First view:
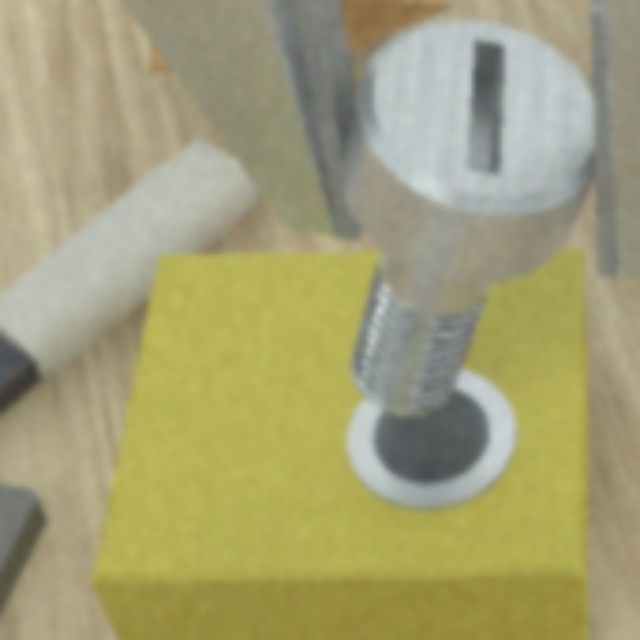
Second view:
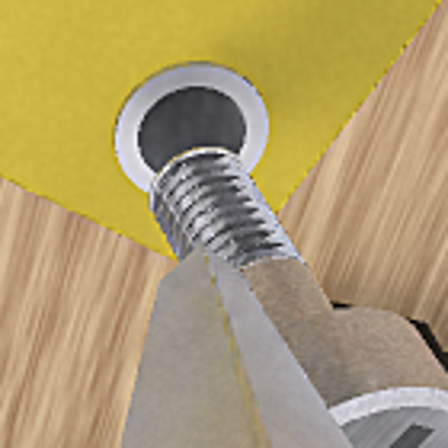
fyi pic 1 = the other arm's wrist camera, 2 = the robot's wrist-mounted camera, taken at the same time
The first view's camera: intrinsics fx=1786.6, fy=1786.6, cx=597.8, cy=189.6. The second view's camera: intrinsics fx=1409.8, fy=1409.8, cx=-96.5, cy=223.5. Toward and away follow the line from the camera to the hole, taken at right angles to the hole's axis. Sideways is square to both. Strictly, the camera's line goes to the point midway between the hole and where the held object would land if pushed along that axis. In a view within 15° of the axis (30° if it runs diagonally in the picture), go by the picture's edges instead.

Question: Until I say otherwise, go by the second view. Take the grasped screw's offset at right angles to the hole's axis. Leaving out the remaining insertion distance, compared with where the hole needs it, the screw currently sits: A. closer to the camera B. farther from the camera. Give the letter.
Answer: A

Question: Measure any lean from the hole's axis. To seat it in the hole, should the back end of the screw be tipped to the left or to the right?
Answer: left

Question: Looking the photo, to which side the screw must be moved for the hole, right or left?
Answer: Right

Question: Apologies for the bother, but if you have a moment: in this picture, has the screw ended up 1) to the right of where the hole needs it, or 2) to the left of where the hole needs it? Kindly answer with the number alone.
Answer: 2

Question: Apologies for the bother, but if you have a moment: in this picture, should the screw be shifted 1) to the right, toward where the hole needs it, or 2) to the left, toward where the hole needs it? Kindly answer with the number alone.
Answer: 1

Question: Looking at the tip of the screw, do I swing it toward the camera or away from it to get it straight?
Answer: Away
